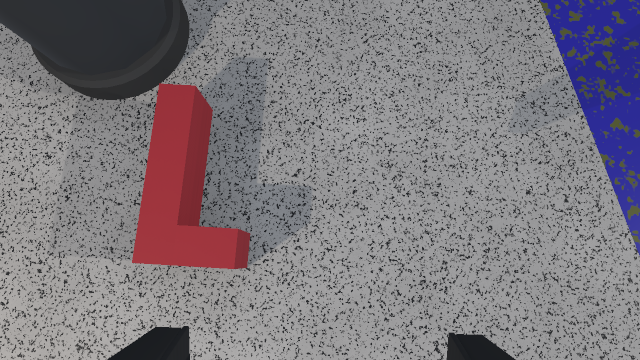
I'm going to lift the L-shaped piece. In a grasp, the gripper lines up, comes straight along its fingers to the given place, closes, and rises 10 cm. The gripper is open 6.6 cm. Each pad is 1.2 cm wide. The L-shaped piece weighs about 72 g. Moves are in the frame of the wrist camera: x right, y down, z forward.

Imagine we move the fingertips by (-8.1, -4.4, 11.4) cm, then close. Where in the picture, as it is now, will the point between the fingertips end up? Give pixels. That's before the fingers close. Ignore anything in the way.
(171, 179)

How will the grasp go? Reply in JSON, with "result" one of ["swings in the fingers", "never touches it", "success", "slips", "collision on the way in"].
{"result": "success"}

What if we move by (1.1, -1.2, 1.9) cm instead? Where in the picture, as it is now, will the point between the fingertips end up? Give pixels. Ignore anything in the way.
(353, 285)

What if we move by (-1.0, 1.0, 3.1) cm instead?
(289, 340)

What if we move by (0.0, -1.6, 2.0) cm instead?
(318, 269)

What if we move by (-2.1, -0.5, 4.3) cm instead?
(260, 284)

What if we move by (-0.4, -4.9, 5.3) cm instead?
(308, 165)
